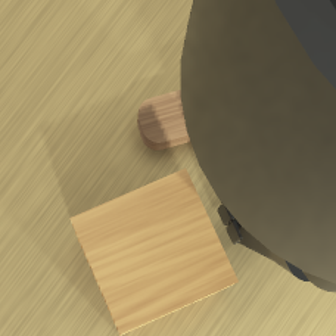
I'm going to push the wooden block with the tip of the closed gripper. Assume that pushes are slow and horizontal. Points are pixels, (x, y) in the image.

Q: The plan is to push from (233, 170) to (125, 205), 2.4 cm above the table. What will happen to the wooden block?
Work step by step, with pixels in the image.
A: In the image, it goes mostly left.
The center of mass is at (150, 257).
The push's line passes above the center of mass.
Pushing left, above the center of mass, turns it counterclockwise.
Answer: It slides, and turns counterclockwise by about 40° (seen from above).
